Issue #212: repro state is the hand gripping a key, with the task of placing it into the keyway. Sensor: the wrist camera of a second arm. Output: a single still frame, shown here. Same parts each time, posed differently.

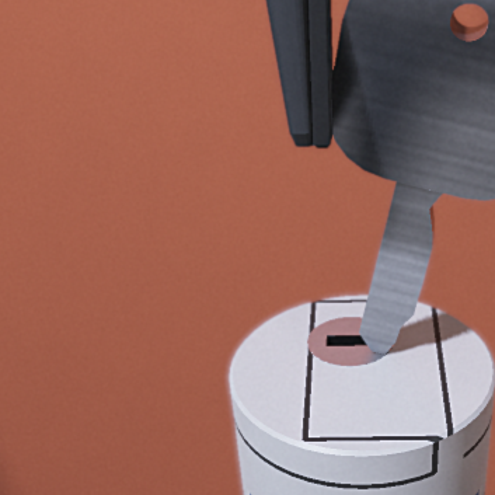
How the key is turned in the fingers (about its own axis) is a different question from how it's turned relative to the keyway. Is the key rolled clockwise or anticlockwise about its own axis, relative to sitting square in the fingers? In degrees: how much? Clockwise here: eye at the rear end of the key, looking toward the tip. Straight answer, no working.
clockwise, 10°

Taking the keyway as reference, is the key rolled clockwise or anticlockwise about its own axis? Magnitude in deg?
clockwise, 10°

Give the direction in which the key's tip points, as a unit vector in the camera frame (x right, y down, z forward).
[-0.15, 0.68, 0.72]

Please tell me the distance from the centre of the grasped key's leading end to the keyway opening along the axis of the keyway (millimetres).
1 mm

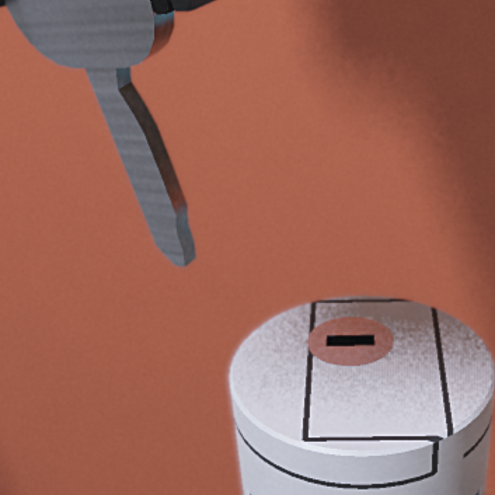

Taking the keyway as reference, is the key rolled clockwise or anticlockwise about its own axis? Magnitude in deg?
clockwise, 33°

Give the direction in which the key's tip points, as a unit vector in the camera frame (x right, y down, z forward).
[0.23, 0.78, 0.58]

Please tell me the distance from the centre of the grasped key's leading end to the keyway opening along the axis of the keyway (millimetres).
12 mm

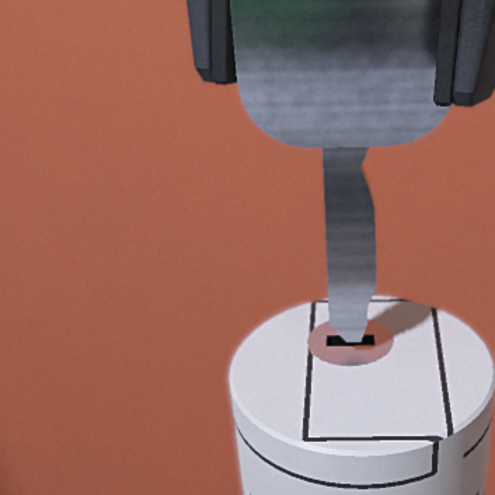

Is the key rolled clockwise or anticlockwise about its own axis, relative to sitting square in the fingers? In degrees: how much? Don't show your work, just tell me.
anticlockwise, 20°

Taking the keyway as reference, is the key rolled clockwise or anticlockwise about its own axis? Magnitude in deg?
0°

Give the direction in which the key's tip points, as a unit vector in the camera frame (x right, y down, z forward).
[0.03, 0.82, 0.57]

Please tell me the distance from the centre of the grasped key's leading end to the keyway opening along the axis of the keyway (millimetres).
3 mm

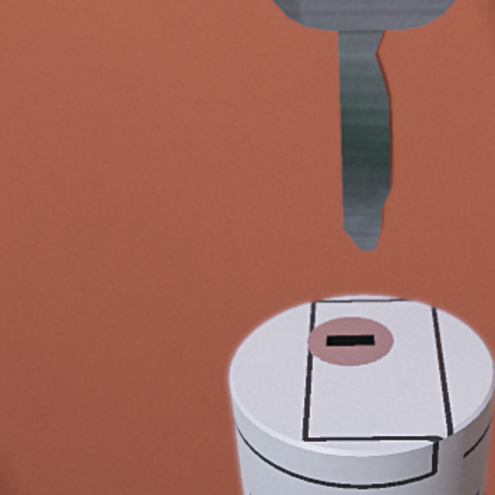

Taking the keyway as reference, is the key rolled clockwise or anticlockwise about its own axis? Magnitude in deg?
clockwise, 12°

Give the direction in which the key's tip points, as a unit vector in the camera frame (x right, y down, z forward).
[0.03, 0.90, 0.44]

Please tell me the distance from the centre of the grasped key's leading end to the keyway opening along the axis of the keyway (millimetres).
14 mm

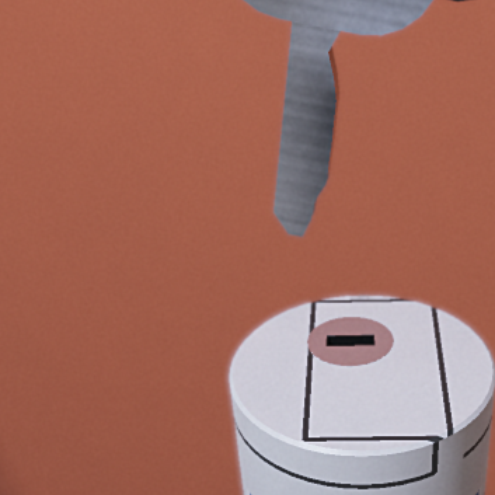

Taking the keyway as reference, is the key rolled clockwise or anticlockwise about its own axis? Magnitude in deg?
clockwise, 9°

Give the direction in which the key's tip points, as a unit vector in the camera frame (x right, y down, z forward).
[-0.13, 0.76, 0.63]

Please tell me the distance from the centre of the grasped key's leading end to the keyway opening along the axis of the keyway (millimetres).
17 mm

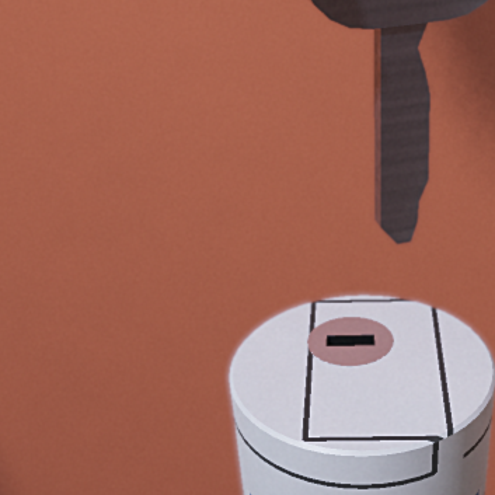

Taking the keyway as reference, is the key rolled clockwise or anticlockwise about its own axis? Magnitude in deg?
anticlockwise, 18°

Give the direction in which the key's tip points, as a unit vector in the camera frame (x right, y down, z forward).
[0.03, 0.81, 0.59]

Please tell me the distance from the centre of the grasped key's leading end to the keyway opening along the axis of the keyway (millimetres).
16 mm

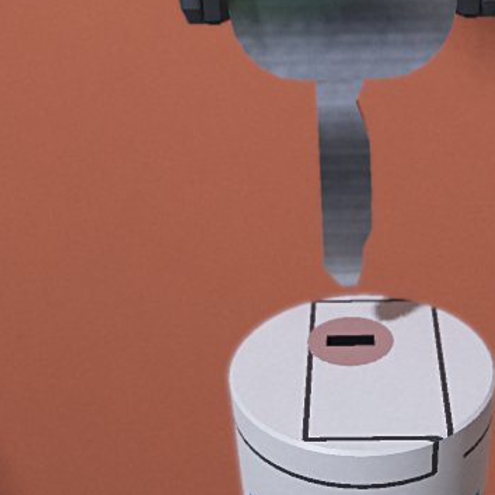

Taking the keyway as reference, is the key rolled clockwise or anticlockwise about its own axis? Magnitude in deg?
0°

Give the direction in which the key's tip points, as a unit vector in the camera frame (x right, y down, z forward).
[0.03, 0.81, 0.59]

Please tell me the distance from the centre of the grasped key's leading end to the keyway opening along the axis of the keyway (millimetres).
10 mm

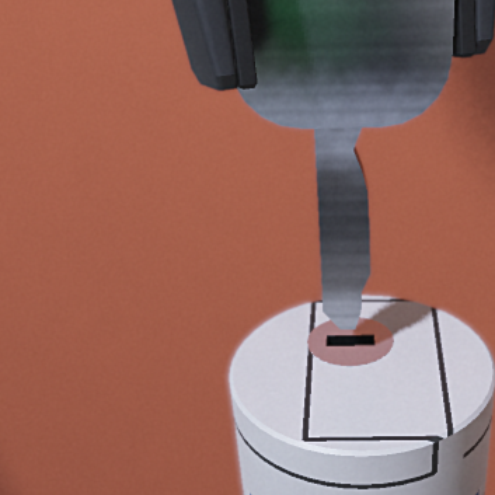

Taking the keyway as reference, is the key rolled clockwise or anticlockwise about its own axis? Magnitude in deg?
clockwise, 1°

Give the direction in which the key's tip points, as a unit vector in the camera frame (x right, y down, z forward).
[0.03, 0.83, 0.56]

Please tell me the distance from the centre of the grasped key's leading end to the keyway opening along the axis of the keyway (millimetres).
5 mm
